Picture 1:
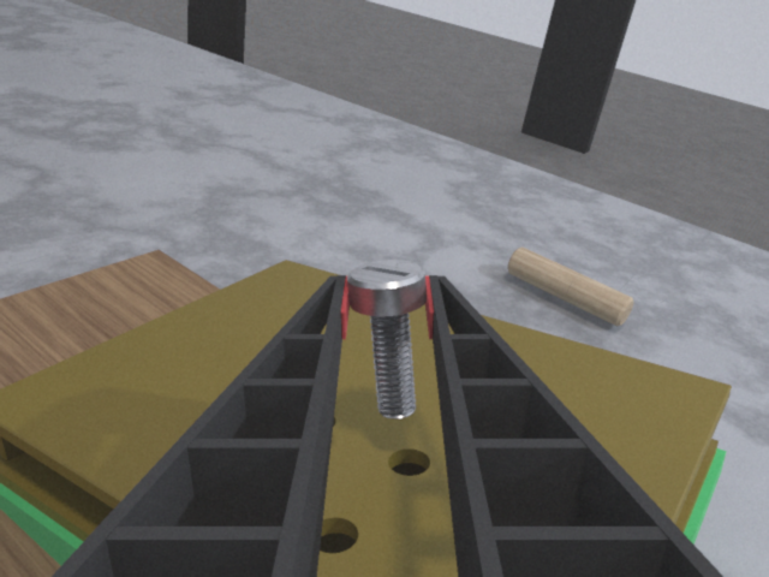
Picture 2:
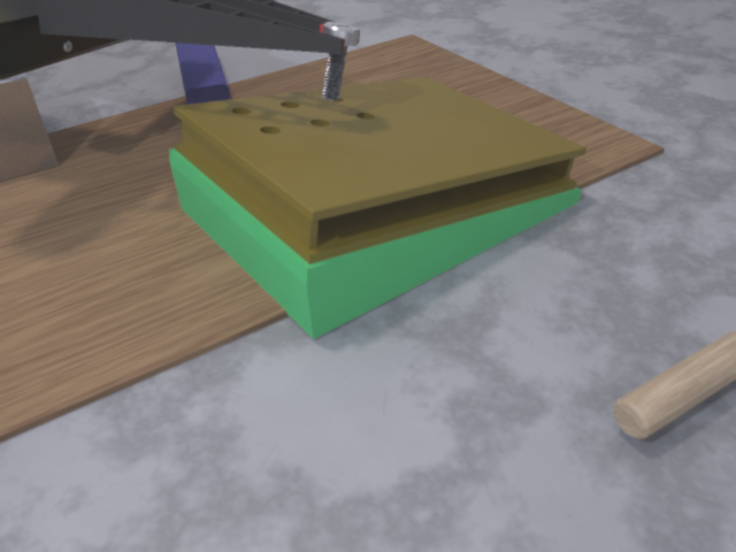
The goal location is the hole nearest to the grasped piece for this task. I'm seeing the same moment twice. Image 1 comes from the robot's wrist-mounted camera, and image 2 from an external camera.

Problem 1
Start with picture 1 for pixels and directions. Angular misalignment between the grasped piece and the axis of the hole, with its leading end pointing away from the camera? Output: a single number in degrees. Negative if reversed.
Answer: -3
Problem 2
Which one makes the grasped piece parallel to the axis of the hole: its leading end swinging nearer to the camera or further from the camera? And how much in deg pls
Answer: Further, 3°
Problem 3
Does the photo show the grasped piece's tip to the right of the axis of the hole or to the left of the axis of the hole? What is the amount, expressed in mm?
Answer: Left, 3 mm
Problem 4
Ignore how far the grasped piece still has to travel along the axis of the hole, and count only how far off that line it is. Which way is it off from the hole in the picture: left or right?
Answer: Left
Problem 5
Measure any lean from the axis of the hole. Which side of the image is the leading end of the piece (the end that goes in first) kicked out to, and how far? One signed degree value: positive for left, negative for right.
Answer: -4°
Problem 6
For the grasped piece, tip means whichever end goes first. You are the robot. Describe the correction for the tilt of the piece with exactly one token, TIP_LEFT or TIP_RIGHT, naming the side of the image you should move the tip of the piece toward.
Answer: TIP_LEFT
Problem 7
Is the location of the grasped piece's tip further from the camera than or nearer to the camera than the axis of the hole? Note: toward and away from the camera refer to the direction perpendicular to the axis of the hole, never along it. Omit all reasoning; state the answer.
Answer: Further
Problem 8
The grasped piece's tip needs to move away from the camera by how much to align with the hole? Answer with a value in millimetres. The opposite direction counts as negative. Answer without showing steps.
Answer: -3
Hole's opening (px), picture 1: (409, 461)
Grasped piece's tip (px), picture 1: (397, 410)
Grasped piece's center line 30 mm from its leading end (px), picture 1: (386, 274)
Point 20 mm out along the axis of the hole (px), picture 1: (410, 380)
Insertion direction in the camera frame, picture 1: [0.00, 0.91, 0.41]
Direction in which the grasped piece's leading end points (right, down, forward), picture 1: [0.08, 0.93, 0.35]
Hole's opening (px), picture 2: (320, 122)
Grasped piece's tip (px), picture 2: (330, 98)
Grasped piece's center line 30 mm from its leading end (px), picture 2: (341, 28)
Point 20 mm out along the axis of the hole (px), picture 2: (323, 78)
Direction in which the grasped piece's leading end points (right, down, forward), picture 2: [-0.19, 0.86, 0.48]
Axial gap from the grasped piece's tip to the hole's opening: 11 mm
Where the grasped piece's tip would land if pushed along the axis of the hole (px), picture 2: (328, 122)
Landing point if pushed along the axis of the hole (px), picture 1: (396, 452)
